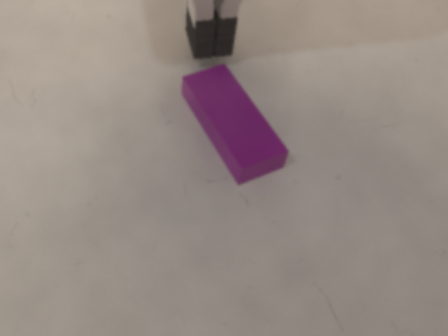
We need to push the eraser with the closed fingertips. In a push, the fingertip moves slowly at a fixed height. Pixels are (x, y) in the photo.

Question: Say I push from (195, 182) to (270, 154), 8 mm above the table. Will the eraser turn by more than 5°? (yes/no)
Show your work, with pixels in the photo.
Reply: In the photo, it goes mostly right.
The center of mass is at (230, 120).
The push's line passes below the center of mass.
Pushing right, below the center of mass, turns it counterclockwise.
Answer: yes
